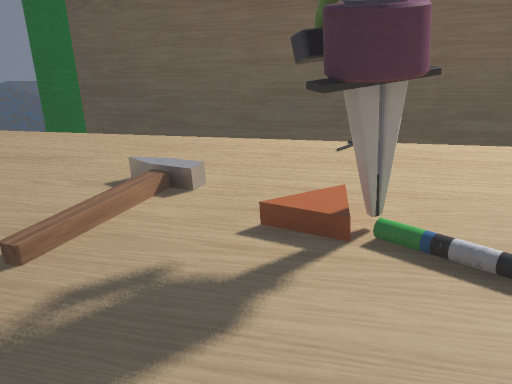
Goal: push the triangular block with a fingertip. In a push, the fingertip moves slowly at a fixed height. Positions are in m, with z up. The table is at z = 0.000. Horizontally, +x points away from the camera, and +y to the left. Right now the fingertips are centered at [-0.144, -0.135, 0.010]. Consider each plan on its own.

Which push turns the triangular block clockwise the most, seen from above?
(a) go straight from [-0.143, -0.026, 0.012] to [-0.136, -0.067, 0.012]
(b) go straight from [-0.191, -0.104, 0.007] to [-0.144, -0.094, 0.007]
(a)

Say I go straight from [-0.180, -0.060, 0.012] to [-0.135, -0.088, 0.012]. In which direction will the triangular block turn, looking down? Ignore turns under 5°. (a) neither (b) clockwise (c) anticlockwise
a

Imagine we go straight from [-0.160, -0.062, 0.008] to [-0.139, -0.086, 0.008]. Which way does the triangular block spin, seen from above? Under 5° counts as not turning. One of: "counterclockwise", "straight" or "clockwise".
straight

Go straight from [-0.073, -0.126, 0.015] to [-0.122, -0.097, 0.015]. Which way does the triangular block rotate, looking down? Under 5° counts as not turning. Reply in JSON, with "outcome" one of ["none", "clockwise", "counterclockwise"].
{"outcome": "clockwise"}

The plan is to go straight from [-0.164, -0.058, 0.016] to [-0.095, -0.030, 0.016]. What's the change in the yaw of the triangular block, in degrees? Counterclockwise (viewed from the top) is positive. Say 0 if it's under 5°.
-12

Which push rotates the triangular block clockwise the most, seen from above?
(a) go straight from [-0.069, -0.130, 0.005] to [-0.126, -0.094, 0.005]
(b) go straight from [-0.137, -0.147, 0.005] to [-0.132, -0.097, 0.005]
(a)
